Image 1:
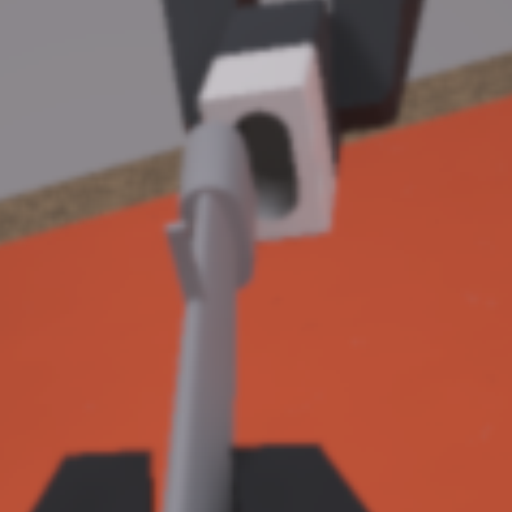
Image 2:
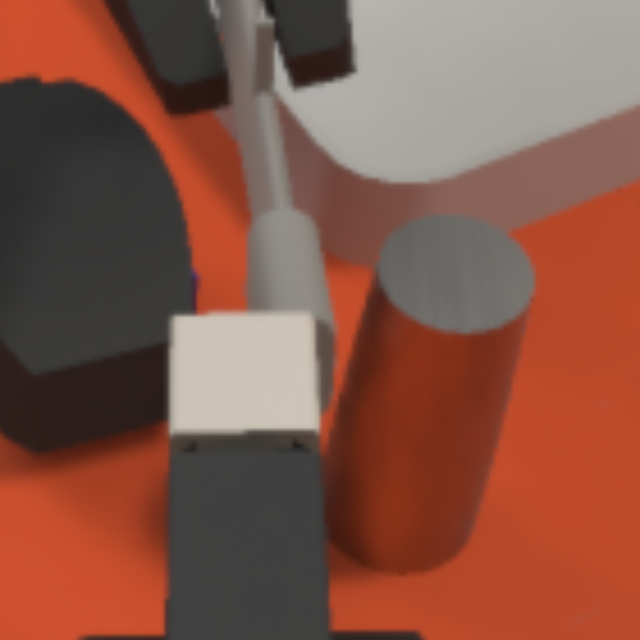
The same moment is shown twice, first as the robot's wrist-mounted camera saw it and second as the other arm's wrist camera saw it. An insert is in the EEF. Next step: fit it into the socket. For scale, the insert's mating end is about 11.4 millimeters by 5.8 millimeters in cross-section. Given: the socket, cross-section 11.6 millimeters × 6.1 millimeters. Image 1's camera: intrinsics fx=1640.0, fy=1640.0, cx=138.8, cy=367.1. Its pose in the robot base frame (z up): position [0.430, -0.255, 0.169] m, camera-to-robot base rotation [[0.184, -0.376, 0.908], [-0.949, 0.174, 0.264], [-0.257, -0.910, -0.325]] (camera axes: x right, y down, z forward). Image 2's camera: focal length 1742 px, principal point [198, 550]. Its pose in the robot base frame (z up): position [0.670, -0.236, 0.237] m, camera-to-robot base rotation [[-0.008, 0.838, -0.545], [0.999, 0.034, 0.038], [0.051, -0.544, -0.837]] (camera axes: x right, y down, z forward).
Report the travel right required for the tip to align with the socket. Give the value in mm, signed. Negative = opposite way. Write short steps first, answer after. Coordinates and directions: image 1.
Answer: Tip at [220, 171], socket at [264, 166]
Gap along the axis ≈ 0.9 mm
Pushed straight in, it lands at [221, 167]
Its miss has a component of 41.2 px left
Scale that way ≈ 10.14 px/mm
Offset = 41.2 / 10.14 = 4.1 mm
Answer: 4.1
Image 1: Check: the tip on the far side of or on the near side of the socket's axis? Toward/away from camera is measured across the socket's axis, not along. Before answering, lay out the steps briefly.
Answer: Image 1: tip at [220, 171], socket at [264, 166]
Image 2: tip at [298, 372], socket at [243, 386]
Let g be the gap along the axis, d the offset away from image 1's camera, and s the offset to the right in image 1
s ≈ -4.1 mm
In image 1 it looks 1.4 mm out along the axis: 0.36 g + 0.93 d + 0.03 s = 1.4
In image 2 it looks 1.0 mm out along the axis: 0.72 g - 0.63 d - 0.29 s = 1.0
Solving: g = 0.9 mm, d = 1.3 mm
Answer: Far side
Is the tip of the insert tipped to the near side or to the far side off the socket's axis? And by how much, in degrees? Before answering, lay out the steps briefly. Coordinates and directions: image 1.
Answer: Tip at [220, 171]
50 mm back along its center line: [202, 483]
If it were straight, that would be at [140, 420]
The difference has a component of 47.3 px to the far side
At about 11.75 px/mm, that's 47.3 / 11.75 = 4.0 mm
Its back end leans asin(4.0 / 50) = 5° that way, so its tip points to the near side
Answer: 5 degrees to the near side
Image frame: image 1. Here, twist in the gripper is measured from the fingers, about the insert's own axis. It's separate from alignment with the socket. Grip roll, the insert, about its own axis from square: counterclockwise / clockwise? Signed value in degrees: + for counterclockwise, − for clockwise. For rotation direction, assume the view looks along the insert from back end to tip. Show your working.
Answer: Across its tip, its midline runs from [193, 176] to [248, 165]
Square in the fingers, that would run from [192, 171] to [248, 170]
So it's rolled about 11° counterclockwise
Answer: 11
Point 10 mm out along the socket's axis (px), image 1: [255, 205]
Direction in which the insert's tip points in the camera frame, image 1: [0.07, -0.56, 0.83]
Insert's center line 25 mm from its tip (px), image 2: [269, 193]
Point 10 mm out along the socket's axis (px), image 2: [242, 296]
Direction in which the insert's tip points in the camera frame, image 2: [0.06, 0.70, -0.71]
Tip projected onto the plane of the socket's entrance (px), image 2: [298, 380]
